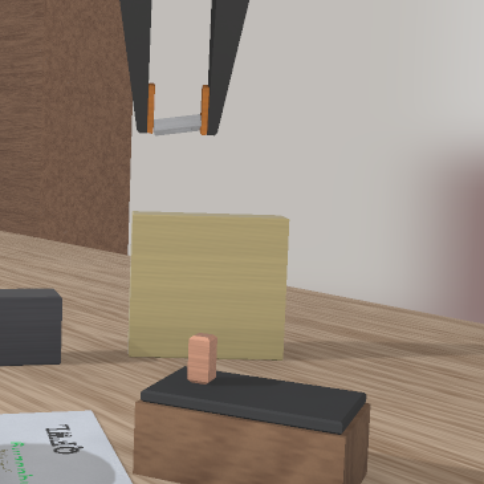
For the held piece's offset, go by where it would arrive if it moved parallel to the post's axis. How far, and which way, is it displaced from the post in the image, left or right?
12.4 mm left
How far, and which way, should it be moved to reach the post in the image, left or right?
12.4 mm right
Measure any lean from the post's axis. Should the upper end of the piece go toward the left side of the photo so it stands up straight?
No
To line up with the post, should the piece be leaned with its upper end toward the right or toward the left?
Its upper end should be leaned toward the right.
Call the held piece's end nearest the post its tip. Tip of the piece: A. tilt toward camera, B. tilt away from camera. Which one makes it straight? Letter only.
B
